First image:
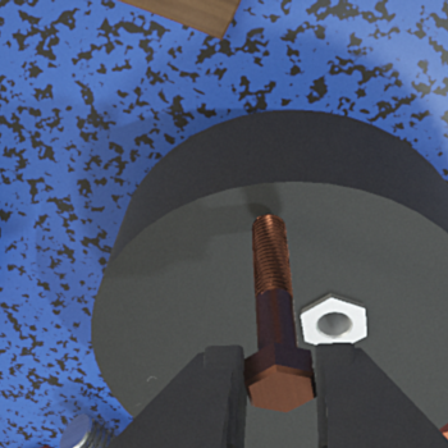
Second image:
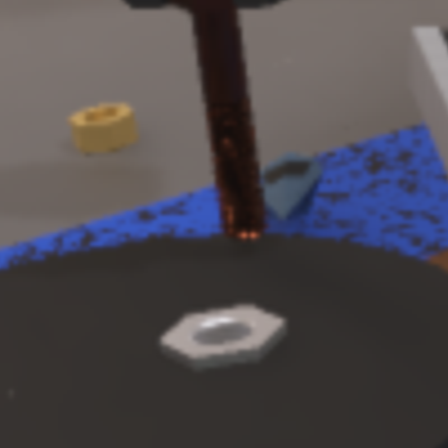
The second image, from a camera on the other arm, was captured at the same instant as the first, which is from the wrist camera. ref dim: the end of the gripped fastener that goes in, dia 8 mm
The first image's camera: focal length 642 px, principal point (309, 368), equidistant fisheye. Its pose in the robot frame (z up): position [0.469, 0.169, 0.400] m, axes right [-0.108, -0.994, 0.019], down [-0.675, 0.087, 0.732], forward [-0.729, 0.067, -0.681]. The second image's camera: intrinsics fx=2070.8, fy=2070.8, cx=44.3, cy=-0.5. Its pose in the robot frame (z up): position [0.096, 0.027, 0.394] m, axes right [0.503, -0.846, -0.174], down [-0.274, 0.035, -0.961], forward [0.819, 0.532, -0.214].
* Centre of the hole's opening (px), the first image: (334, 325)
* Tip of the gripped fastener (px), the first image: (268, 226)
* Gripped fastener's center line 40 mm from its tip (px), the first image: (279, 360)
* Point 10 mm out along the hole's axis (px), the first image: (336, 352)
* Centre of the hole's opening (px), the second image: (222, 331)
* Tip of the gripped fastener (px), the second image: (245, 229)
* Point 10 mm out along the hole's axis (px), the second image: (211, 269)
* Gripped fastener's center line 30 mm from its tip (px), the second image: (221, 64)
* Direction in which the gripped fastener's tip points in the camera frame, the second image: [0.16, 0.94, 0.31]
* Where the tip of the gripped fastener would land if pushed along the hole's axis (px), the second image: (247, 242)
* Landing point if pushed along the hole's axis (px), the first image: (268, 221)
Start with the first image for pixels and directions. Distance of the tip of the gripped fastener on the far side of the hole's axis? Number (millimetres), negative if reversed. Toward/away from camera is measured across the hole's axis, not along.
-33.7
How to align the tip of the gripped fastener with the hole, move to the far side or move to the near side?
Far side
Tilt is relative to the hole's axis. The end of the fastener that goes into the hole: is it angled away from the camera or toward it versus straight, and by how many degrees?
Toward the camera, 4°
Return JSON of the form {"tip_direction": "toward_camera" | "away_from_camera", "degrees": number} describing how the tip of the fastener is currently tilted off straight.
{"tip_direction": "toward_camera", "degrees": 4}
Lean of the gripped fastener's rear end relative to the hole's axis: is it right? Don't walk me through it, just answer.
Yes
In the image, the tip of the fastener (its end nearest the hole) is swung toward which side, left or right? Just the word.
left
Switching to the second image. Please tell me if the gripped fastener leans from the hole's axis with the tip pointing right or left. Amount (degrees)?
Left, 1°
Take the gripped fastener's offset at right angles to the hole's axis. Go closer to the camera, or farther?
Closer.
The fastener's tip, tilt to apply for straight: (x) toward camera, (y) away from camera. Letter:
x
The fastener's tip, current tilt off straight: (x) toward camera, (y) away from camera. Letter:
y
